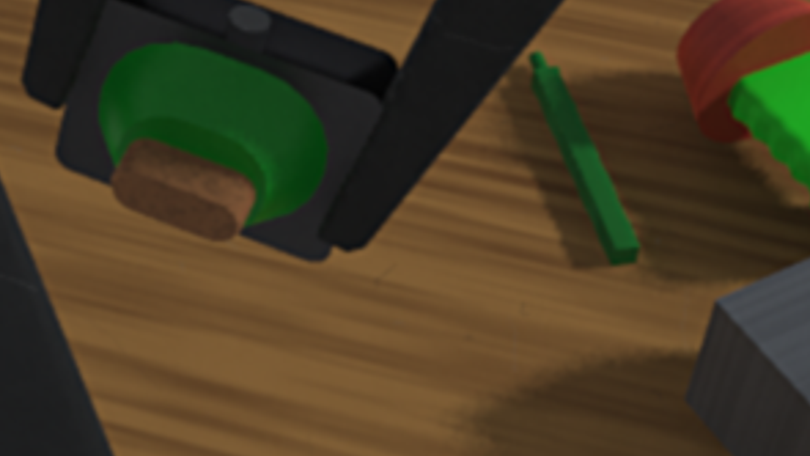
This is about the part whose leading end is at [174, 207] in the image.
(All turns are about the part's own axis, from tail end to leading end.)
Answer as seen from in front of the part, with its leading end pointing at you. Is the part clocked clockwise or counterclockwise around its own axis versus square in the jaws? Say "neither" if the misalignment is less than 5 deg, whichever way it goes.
Counterclockwise
